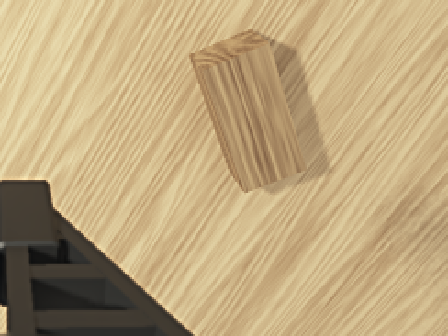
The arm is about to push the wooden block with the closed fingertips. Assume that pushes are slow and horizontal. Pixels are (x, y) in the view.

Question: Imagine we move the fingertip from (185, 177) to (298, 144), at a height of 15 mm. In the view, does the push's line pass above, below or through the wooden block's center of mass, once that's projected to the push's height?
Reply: Below it

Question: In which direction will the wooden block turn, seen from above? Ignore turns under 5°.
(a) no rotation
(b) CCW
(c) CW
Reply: b
